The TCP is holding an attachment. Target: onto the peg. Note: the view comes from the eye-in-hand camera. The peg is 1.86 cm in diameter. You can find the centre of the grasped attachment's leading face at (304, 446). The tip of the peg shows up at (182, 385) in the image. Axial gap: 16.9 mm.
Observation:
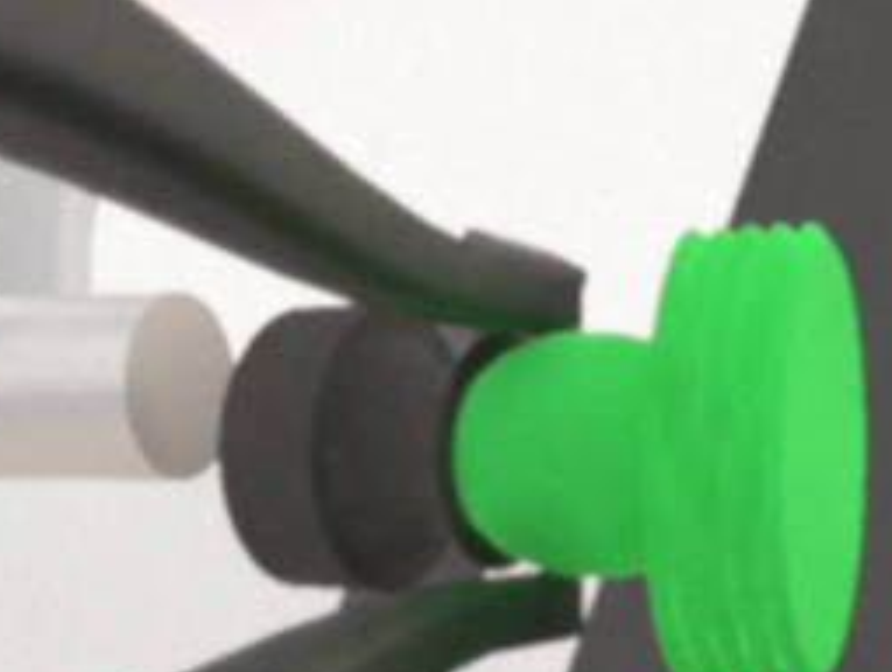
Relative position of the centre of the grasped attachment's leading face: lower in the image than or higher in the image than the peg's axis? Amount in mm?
lower, 5.8 mm
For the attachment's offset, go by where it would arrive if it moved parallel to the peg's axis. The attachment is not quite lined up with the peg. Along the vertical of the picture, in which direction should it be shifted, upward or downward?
Upward
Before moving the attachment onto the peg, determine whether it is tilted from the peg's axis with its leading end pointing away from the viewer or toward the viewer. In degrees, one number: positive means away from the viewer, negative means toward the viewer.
4
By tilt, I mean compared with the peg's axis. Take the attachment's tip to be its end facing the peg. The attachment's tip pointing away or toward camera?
away
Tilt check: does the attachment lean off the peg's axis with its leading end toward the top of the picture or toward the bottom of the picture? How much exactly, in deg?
up, 1°
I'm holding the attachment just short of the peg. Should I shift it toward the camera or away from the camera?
I should shift it away from the camera.
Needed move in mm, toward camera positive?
-4.9 mm
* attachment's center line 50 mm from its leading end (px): (801, 459)
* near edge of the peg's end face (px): (123, 384)
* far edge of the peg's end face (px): (236, 386)
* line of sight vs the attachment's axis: 54°
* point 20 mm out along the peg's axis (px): (360, 384)
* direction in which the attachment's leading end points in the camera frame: [-0.90, -0.02, 0.44]
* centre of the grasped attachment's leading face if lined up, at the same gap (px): (332, 384)
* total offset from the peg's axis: 7.6 mm
